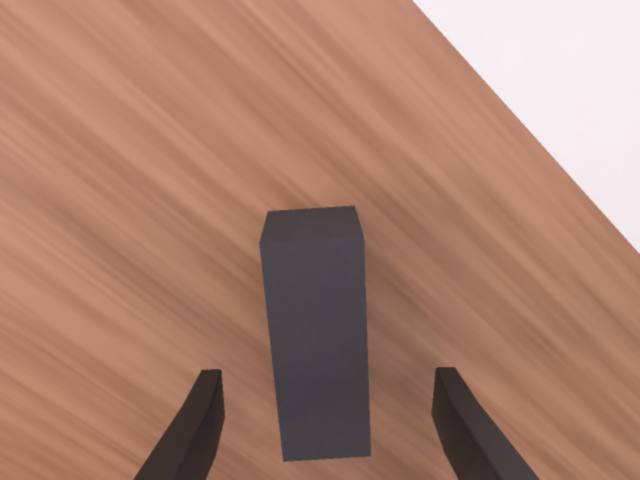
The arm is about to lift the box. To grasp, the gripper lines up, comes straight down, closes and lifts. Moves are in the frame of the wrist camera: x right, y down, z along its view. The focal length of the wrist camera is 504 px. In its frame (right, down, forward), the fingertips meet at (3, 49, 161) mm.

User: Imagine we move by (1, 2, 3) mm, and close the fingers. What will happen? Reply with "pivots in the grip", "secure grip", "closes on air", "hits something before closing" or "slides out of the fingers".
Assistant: secure grip

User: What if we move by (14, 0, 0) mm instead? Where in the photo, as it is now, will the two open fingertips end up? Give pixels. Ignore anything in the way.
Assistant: (266, 394) and (476, 392)

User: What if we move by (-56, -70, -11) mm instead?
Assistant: (26, 170) and (253, 170)

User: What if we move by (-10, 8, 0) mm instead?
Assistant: (191, 418) and (401, 416)
